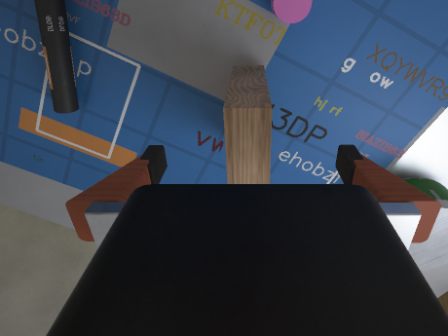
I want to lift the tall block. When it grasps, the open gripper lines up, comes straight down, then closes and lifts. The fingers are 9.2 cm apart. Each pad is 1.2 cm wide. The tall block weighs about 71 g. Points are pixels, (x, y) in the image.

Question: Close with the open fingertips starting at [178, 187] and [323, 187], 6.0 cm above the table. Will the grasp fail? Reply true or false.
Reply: false
